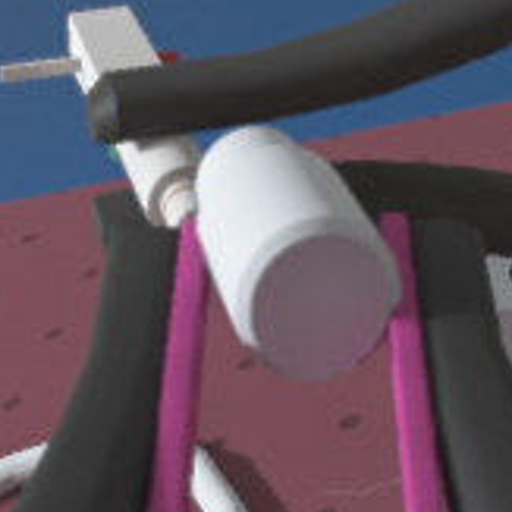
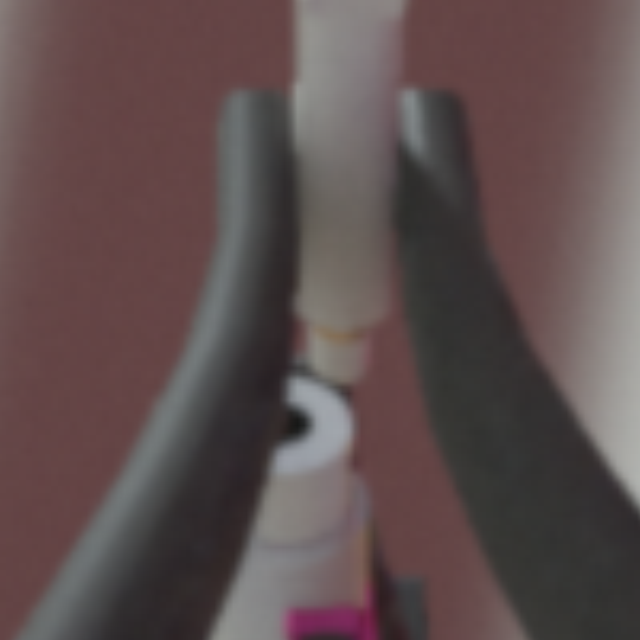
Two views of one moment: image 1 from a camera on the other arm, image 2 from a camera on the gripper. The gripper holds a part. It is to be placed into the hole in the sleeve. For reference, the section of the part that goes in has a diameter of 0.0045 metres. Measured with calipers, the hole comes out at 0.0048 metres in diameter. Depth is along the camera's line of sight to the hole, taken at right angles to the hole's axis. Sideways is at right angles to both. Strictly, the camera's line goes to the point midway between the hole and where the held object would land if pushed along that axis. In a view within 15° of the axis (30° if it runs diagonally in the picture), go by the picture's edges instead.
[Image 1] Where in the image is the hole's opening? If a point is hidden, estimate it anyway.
(252, 181)
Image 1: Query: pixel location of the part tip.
(198, 230)
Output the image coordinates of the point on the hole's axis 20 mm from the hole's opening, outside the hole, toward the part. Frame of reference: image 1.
(209, 104)
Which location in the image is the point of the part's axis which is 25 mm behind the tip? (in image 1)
(149, 132)
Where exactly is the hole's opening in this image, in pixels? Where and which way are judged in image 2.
(282, 424)
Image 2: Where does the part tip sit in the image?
(340, 364)
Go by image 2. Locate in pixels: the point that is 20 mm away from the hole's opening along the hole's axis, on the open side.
(281, 211)
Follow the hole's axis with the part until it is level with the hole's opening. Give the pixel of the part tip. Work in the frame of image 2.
(339, 378)
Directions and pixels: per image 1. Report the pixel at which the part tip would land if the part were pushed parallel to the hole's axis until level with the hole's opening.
(201, 237)
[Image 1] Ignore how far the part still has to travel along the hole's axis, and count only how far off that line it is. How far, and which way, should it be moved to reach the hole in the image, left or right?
6.3 mm right
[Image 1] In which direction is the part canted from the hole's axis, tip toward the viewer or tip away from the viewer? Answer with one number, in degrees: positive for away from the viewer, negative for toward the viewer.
0
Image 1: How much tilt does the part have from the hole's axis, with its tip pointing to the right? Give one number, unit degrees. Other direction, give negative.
1
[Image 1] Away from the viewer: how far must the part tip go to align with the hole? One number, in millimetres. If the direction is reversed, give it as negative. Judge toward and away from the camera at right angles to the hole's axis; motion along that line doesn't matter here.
-2.3
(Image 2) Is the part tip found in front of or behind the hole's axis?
behind
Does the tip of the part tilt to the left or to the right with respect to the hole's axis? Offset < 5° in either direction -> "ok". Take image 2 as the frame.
ok
